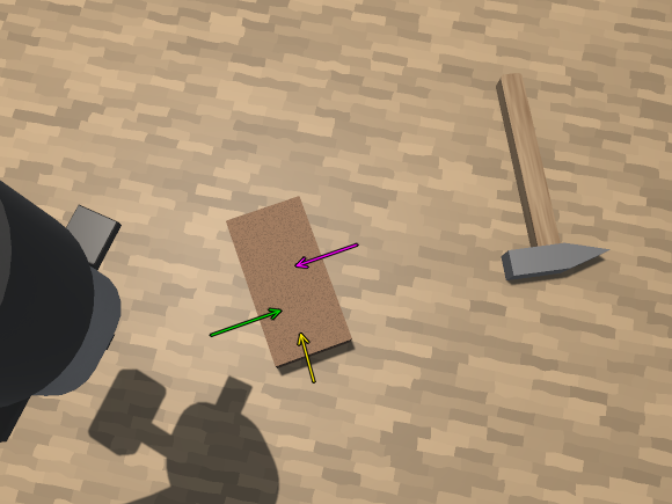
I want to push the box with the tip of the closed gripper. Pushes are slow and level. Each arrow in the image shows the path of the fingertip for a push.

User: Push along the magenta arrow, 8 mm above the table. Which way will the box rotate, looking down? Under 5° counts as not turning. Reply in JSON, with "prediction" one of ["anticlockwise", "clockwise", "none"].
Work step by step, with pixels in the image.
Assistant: The push goes from (356, 244) to (297, 265).
In the image, it goes mostly left.
The center of mass is at (288, 281).
The push's line passes above the center of mass.
Pushing left, above the center of mass, turns it counterclockwise.
Answer: {"prediction": "anticlockwise"}
